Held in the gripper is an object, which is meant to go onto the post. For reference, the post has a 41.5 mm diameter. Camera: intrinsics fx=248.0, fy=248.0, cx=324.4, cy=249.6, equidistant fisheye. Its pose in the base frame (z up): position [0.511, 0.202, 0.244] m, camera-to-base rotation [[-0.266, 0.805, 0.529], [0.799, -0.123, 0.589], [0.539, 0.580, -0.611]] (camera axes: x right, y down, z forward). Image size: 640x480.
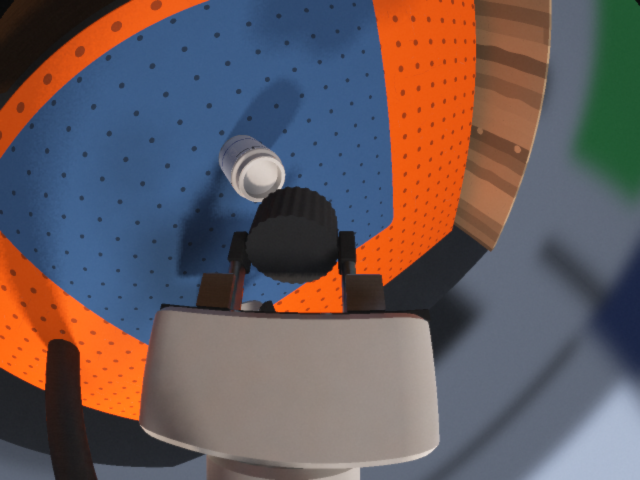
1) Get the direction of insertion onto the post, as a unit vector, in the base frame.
[0.00, 0.00, -1.00]
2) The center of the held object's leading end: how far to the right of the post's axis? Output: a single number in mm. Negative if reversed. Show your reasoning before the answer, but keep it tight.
Leading end at [296, 222], post at [263, 180]
Gap along the axis ≈ 73.8 mm
Pushed straight on, it lands at [254, 176]
Its miss has a component of 8.0 px to the left
Scale that way ≈ 1.19 px/mm
Offset = 8.0 / 1.19 = 6.7 mm
Answer: -6.7
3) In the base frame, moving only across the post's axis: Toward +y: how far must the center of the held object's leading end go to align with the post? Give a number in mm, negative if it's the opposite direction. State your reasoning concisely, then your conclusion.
Move to the right ≈ 6.7 mm, along [-0.32, 0.95, 0.00]
Move toward the bottom of the picture ≈ 5.5 mm, along [0.95, 0.32, 0.00]
y: 6.7 × 0.95 + 5.5 × 0.32 = 8.1 mm
Answer: 8.1
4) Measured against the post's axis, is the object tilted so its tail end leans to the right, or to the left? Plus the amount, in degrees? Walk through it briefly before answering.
Leading end at [296, 222]
20 mm back along its center line: [292, 245]
If it were straight, that would be at [313, 241]
The difference has a component of 19.6 px to the left
At about 1.82 px/mm, that's 19.6 / 1.82 = 10.8 mm
Its tail end leans asin(10.8 / 20) = 33° that way, so its leading end points to the right
Answer: 33° left
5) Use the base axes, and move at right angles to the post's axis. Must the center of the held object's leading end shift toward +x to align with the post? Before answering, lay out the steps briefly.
Move to the right ≈ 6.7 mm, along [-0.32, 0.95, 0.00]
Move toward the bottom of the picture ≈ 5.5 mm, along [0.95, 0.32, 0.00]
x: 6.7 × -0.32 + 5.5 × 0.95 = 3.1 mm
Answer: Yes
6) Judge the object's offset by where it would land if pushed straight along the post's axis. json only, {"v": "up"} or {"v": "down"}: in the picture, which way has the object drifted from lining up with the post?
{"v": "up"}
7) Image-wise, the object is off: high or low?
High
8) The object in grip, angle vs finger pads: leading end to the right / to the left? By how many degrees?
0°
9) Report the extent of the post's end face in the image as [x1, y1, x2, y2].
[240, 157, 284, 201]
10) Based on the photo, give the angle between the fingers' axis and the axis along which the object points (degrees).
14
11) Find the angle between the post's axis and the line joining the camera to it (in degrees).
31
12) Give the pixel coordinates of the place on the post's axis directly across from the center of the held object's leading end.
[306, 225]
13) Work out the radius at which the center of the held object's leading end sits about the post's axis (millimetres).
8.7
